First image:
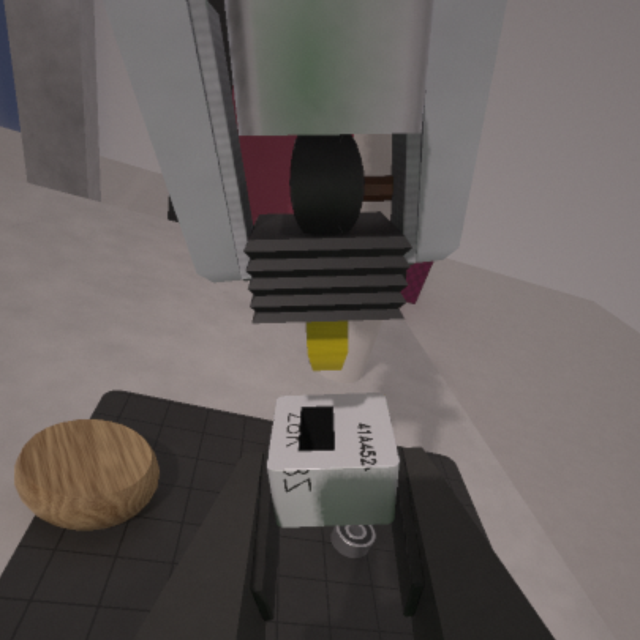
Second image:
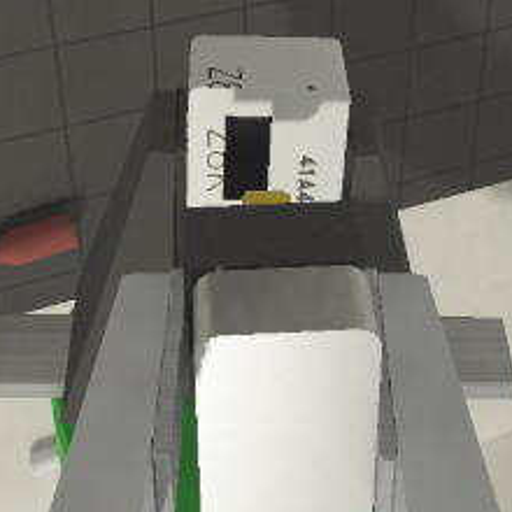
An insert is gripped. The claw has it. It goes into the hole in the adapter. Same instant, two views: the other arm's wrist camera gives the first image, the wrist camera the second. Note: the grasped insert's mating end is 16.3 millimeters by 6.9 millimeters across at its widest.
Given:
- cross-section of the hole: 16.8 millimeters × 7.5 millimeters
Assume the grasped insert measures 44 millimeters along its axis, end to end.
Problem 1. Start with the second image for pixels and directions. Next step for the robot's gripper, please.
Turn the insert 3° clockwise, as seen from its tail end. Shift the insert 2 mm left. Then guide it straight in.
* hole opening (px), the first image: (316, 427)
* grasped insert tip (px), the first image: (325, 356)
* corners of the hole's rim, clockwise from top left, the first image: (300, 406), (333, 405), (335, 450), (297, 451)
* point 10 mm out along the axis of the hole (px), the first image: (314, 385)
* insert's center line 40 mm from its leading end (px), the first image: (322, 71)
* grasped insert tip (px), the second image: (264, 223)
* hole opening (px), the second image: (246, 159)
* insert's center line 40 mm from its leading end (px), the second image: (285, 437)
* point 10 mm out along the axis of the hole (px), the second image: (247, 197)
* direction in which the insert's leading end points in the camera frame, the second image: [-0.07, -0.45, 0.89]
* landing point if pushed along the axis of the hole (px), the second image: (261, 159)
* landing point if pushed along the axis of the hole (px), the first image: (328, 426)
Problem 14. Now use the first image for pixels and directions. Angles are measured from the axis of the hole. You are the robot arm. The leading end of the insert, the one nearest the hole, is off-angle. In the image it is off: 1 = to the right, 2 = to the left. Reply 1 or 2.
2
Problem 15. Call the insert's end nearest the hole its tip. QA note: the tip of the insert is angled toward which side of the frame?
Left
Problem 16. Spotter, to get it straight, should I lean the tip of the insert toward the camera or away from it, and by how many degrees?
Away from the camera, 2°
